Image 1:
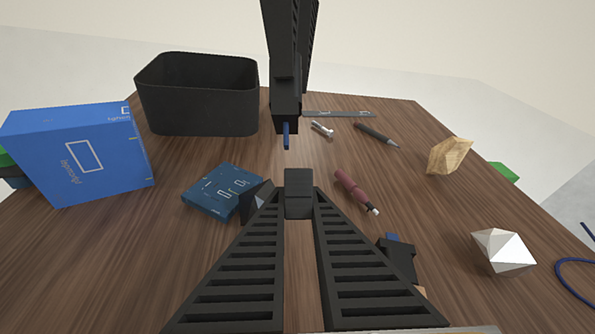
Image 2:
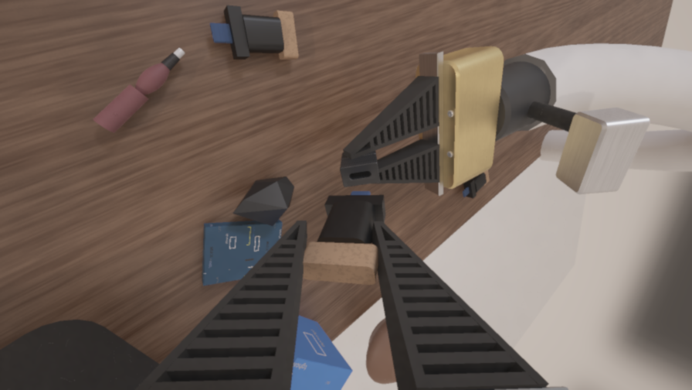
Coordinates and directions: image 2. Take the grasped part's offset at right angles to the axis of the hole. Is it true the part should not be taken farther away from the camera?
Yes
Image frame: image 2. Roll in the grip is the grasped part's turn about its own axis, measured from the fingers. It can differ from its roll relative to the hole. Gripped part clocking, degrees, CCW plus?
+12.5°
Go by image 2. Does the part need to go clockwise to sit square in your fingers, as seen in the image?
Yes
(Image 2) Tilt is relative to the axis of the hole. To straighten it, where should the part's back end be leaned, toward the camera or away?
It should be leaned toward the camera.
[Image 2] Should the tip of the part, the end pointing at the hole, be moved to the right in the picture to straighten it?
No
